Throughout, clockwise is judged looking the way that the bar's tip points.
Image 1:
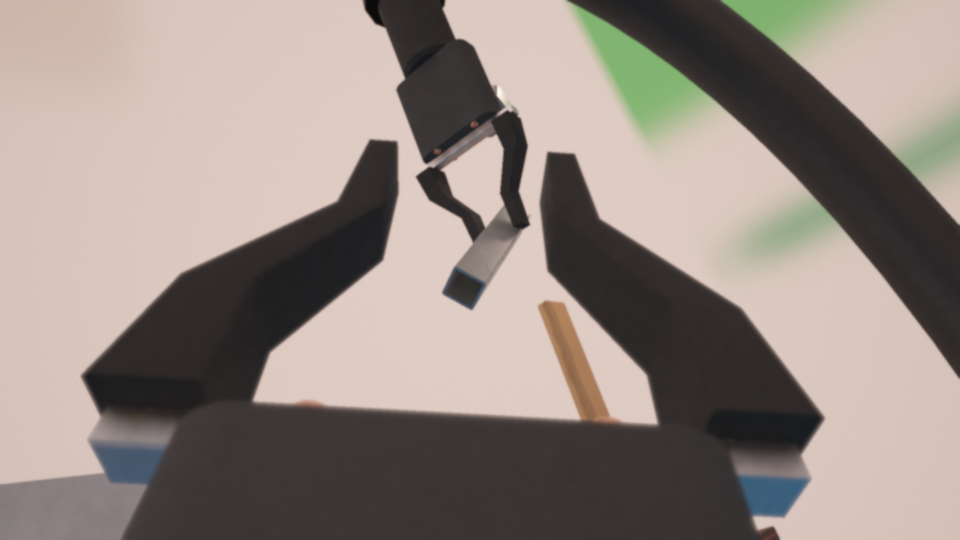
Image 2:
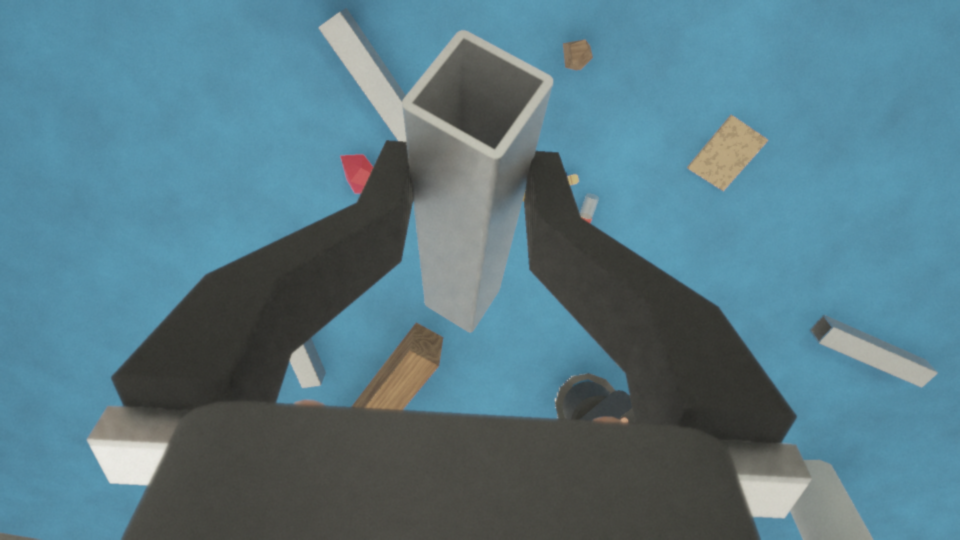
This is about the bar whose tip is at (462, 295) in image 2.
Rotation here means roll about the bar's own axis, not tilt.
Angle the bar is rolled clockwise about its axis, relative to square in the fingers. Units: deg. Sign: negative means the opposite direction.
29
